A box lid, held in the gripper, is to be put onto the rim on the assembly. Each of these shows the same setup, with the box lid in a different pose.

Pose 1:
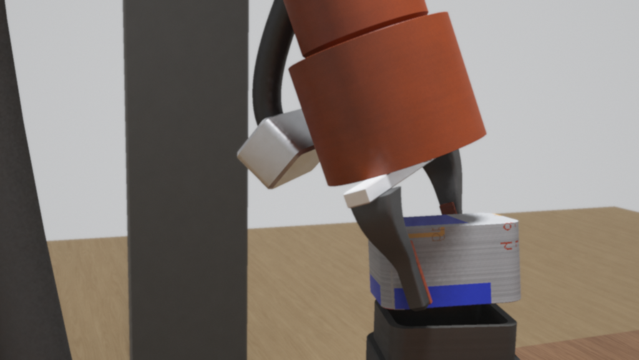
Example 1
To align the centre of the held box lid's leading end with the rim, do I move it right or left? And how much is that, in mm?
Right, 0.7 mm
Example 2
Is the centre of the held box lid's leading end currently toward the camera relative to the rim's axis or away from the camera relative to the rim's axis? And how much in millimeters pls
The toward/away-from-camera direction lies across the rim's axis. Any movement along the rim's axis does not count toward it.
Away, 3.6 mm
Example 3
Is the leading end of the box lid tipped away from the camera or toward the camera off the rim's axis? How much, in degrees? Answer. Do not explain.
Toward, 5°
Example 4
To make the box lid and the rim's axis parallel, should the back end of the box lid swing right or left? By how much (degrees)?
Right, 5°
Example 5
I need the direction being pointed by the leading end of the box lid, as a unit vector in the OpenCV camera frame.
[0.05, 1.00, 0.05]
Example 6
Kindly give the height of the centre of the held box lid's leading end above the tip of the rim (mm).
6.2 mm

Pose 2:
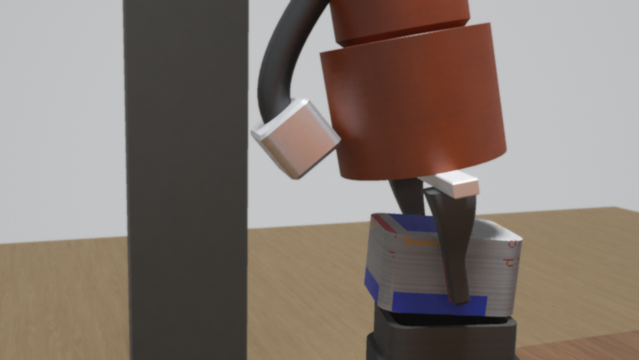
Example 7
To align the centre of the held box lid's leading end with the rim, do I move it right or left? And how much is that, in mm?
Right, 3.5 mm
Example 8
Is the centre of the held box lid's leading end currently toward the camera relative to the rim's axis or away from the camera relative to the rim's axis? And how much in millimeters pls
Away, 7.0 mm
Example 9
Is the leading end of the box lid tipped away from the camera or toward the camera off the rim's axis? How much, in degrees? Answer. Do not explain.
Toward, 1°
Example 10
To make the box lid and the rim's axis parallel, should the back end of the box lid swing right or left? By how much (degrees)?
Left, 4°
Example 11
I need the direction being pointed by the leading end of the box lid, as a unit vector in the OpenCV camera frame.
[-0.08, 0.99, 0.14]
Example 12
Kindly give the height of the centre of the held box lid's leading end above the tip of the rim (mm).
3.5 mm
